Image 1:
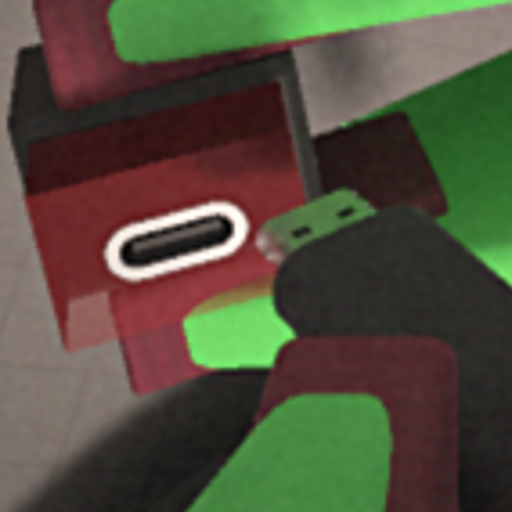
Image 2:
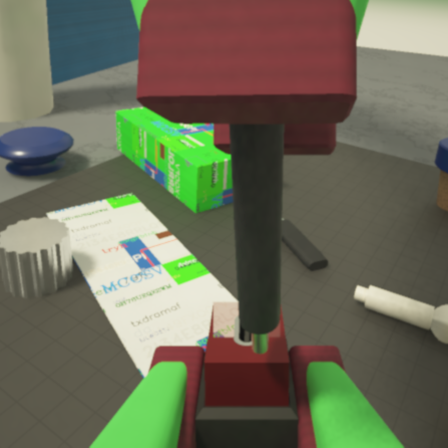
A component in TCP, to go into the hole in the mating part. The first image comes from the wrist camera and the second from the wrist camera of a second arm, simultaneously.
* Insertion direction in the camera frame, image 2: [0.00, 0.99, 0.17]
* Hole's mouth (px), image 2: x=246, y=328
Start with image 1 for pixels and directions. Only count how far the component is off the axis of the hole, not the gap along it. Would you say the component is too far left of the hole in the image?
No
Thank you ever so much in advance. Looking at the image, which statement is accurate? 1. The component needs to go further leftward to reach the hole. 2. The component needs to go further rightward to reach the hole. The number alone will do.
1
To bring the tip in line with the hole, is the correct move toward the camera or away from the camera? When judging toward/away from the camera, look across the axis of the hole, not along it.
Away
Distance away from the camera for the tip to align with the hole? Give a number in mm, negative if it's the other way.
3.2
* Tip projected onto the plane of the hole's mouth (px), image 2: x=260, y=362
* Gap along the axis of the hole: 5.4 mm
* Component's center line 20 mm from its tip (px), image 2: x=259, y=236
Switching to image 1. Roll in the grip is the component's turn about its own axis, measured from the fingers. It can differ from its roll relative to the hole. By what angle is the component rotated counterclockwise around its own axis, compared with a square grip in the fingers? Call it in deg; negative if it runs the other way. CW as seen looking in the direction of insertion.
5
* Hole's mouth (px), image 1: x=177, y=240
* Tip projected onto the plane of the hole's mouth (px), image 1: x=299, y=180
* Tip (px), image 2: x=260, y=331
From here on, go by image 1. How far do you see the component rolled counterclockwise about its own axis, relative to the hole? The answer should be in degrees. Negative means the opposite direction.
-4
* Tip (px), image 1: x=305, y=217
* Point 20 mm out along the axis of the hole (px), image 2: x=246, y=224
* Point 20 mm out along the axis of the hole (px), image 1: x=185, y=410
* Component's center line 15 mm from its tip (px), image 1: x=405, y=312
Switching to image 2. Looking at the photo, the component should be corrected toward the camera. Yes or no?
No
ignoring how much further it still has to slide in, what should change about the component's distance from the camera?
make it farther
